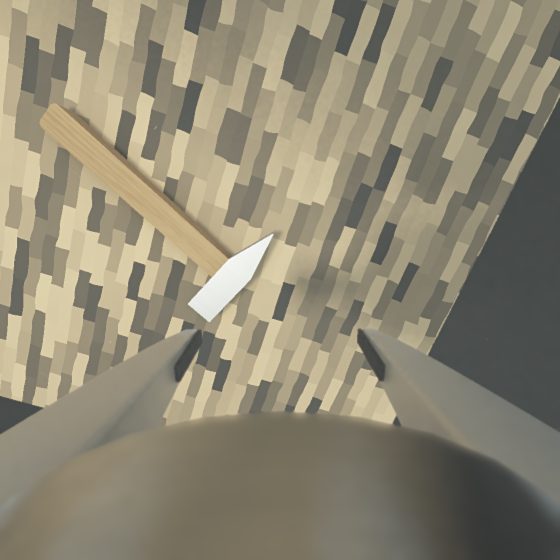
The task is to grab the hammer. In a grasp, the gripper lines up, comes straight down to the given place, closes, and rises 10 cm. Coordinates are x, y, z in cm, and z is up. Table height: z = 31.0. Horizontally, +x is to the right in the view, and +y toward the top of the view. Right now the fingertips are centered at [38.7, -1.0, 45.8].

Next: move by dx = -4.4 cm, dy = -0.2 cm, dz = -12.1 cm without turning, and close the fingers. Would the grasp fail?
Yes

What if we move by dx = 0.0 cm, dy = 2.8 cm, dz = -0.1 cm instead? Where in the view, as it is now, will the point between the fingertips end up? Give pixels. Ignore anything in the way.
[279, 272]

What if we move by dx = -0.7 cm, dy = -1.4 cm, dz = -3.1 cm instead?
[266, 334]

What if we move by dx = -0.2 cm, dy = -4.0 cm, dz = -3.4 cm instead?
[275, 373]

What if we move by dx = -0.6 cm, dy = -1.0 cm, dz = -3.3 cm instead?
[269, 326]

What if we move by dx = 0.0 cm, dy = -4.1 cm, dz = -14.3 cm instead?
[279, 310]

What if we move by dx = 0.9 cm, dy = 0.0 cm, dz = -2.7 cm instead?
[295, 313]

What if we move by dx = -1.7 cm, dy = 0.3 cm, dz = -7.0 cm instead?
[254, 286]

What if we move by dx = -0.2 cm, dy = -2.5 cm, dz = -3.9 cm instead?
[275, 346]
